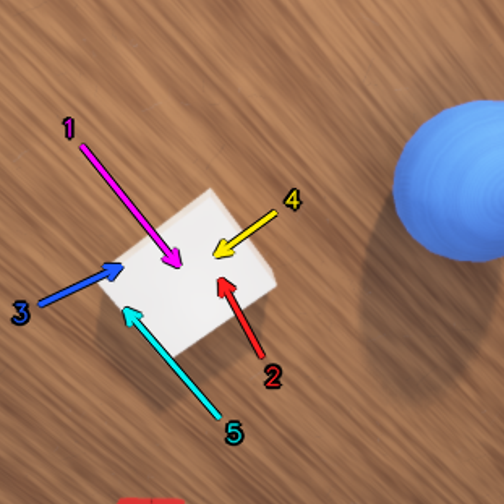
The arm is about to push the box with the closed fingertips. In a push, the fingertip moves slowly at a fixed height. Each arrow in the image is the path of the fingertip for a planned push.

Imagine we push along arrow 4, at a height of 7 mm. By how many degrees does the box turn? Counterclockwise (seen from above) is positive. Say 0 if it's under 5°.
0

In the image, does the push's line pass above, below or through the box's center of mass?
Through it

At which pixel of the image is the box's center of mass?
[188, 275]

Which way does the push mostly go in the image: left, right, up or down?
left
